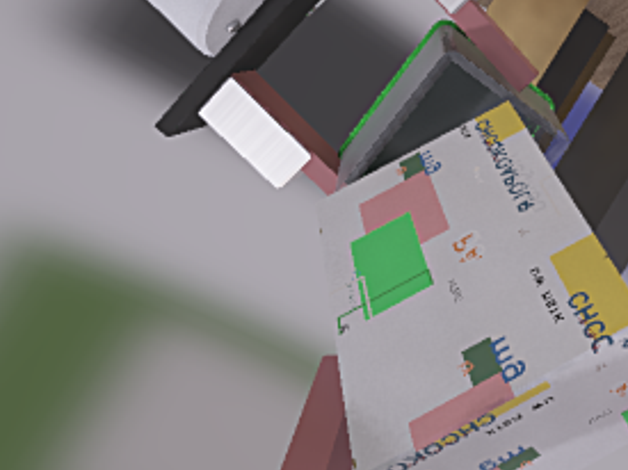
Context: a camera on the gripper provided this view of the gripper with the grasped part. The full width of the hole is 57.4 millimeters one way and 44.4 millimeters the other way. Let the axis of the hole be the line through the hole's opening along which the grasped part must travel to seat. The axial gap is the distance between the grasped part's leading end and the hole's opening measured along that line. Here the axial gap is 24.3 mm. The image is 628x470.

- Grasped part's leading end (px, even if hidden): (447, 202)
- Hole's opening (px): (453, 171)
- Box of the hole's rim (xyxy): [344, 62, 560, 261]
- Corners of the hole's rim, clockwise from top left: (452, 62), (560, 143), (455, 261), (344, 199)
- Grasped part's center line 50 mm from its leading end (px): (501, 336)
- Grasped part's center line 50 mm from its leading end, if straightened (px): (462, 317)
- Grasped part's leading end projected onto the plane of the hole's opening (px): (443, 164)
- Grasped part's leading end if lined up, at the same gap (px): (459, 209)
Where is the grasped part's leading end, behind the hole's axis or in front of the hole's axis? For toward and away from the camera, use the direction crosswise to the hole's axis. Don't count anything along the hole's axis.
In front
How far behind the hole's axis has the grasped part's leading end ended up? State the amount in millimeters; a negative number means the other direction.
-2.9
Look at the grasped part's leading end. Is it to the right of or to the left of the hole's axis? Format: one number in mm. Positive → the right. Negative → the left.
-3.1
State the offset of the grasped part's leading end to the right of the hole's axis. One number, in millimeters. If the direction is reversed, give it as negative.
-3.1
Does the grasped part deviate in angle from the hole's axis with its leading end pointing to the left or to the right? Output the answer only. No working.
Left
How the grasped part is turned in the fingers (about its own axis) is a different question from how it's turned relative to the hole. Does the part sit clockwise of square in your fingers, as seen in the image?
No
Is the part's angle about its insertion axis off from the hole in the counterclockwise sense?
No.
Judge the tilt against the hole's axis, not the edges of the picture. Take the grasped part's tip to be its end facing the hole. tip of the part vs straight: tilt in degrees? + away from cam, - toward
-11°
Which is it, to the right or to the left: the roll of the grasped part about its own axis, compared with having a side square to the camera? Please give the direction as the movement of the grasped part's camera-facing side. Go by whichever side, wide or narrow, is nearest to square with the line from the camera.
Left
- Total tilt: 14 degrees
